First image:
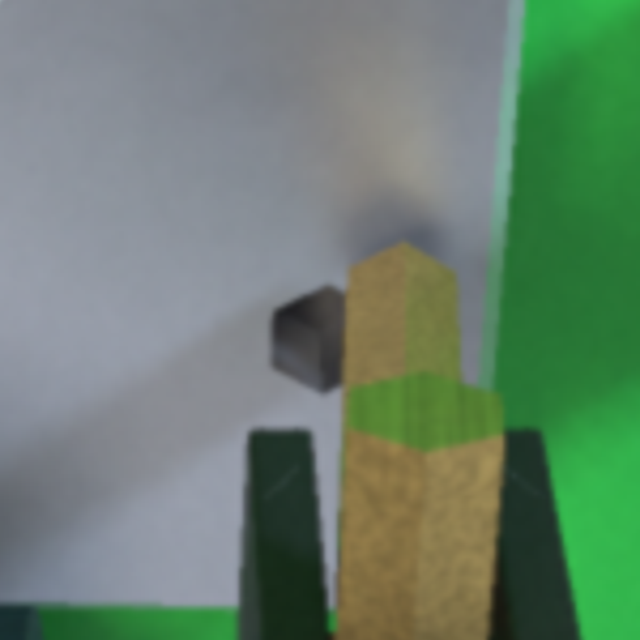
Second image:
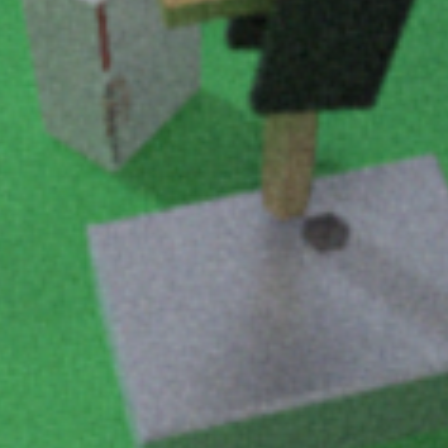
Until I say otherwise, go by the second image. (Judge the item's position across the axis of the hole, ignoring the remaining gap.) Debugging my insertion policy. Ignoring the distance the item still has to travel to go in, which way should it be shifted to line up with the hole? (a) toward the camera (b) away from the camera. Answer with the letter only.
a
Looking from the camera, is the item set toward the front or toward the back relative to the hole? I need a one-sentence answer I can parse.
It is set toward the back.
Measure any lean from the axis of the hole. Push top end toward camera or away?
away
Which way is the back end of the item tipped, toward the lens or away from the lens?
Toward the lens
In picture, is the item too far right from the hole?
No
